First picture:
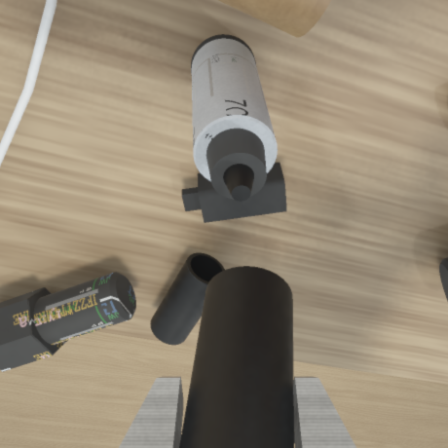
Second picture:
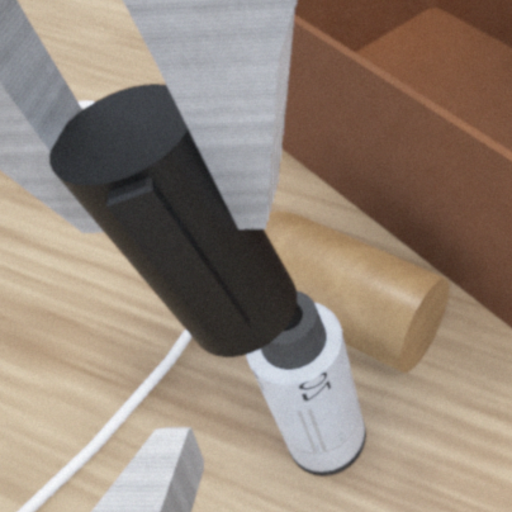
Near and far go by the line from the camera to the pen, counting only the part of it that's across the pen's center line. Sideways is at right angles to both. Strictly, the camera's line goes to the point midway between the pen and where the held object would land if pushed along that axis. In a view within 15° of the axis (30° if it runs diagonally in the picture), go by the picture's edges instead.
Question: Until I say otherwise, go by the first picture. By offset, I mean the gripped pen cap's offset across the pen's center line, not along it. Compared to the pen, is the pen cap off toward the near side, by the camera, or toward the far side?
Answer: Toward the far side, 15 mm.
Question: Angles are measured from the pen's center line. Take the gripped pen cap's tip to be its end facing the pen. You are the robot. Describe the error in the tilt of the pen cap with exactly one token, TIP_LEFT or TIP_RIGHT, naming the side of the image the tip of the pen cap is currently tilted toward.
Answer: TIP_RIGHT
